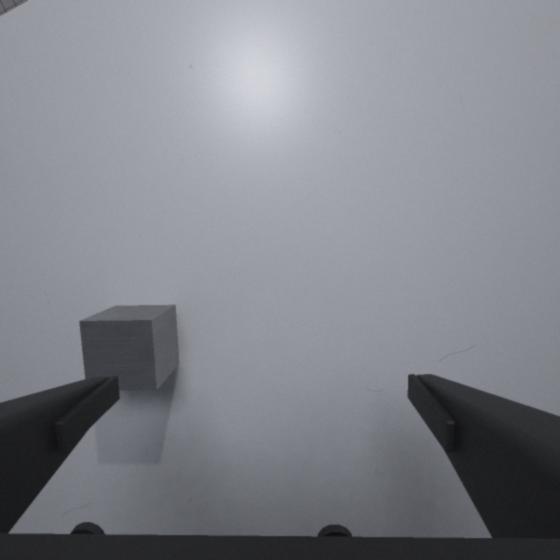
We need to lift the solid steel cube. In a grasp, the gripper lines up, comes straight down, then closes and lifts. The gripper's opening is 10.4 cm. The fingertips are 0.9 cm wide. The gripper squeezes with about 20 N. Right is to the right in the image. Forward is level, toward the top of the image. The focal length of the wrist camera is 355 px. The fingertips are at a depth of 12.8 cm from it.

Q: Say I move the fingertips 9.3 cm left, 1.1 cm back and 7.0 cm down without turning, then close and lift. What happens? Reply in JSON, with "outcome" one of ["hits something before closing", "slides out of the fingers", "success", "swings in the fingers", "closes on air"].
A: {"outcome": "success"}

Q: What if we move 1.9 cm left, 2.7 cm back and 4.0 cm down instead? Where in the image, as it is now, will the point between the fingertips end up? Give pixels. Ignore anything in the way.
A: (230, 402)

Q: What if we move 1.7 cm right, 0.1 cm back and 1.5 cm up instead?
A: (311, 412)

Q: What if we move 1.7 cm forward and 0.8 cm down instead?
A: (262, 335)

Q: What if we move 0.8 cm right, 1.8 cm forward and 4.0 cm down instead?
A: (286, 312)

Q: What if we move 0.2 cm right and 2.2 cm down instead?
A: (270, 364)

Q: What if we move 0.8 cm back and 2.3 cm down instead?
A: (266, 381)

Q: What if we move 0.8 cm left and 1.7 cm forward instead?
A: (237, 340)

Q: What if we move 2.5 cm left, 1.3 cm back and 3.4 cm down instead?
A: (213, 380)
